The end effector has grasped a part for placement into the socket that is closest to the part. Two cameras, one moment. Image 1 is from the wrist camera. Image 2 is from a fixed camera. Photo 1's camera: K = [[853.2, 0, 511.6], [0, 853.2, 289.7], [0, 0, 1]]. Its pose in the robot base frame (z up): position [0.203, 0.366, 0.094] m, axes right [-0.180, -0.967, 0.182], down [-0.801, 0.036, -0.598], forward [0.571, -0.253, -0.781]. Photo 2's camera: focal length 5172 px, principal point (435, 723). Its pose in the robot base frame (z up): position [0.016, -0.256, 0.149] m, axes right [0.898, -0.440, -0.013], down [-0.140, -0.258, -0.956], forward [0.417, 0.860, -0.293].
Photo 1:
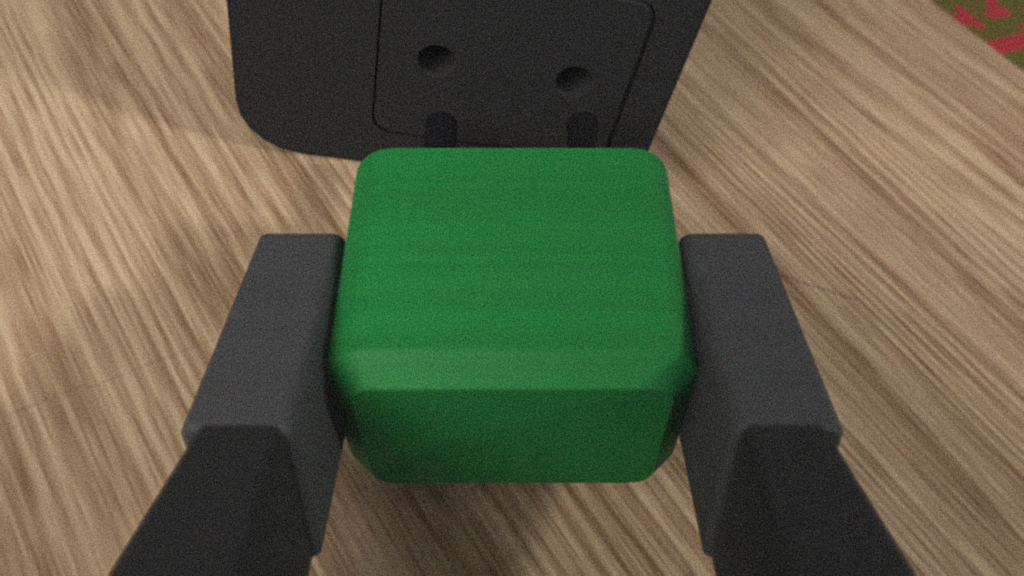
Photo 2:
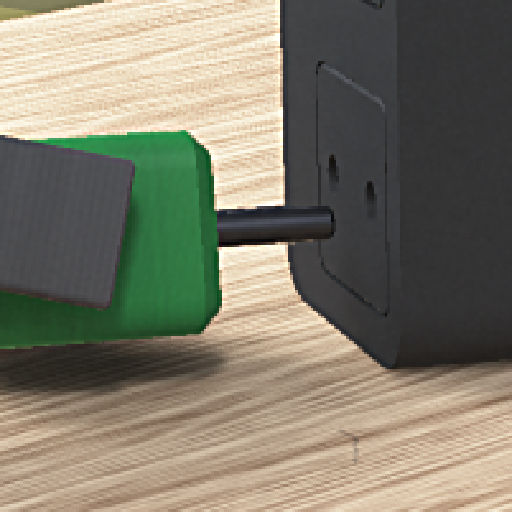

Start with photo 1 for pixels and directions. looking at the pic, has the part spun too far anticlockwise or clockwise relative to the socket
anticlockwise
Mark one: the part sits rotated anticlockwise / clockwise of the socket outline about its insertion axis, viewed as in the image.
anticlockwise
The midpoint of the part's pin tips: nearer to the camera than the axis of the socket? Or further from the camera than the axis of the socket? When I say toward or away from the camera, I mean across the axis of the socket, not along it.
Further
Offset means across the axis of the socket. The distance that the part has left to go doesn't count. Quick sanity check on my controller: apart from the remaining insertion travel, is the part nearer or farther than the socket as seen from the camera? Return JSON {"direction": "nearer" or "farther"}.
{"direction": "farther"}
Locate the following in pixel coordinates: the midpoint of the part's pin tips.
(511, 121)
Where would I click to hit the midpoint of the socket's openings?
(506, 72)
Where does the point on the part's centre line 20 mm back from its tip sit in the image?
(511, 232)
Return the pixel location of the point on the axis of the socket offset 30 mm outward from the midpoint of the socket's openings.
(505, 239)
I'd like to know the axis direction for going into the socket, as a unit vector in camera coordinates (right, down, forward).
[0.00, -0.79, 0.61]
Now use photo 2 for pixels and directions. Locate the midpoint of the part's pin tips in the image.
(313, 221)
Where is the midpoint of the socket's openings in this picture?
(351, 188)
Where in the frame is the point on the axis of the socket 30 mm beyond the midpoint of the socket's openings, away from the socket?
(122, 203)
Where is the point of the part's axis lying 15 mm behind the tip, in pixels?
(198, 229)
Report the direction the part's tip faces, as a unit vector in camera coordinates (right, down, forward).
[0.96, -0.09, 0.25]
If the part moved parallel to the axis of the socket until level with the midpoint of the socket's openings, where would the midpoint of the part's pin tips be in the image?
(355, 219)
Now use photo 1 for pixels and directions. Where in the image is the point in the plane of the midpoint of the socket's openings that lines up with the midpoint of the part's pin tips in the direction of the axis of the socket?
(511, 94)
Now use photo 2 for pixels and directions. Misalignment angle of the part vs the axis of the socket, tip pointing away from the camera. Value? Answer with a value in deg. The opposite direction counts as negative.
0
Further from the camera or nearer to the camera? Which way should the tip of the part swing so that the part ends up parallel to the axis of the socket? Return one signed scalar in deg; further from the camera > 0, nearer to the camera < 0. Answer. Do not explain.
0
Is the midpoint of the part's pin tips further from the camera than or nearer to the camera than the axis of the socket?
Nearer
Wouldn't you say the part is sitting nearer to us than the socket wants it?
Yes
